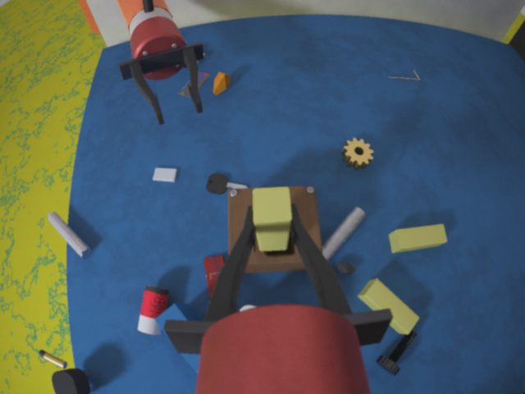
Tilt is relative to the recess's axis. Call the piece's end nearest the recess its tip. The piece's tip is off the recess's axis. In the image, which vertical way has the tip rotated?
Down
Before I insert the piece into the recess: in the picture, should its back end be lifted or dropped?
Dropped
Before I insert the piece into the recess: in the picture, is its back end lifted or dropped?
Lifted
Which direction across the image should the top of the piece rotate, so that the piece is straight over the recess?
Right
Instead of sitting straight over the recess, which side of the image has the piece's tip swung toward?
Right
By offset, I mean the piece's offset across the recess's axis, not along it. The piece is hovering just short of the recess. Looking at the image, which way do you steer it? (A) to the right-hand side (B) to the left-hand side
A
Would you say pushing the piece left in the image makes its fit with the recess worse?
Yes
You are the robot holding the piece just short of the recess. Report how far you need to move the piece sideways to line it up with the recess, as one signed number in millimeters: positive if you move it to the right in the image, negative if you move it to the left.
+7 mm
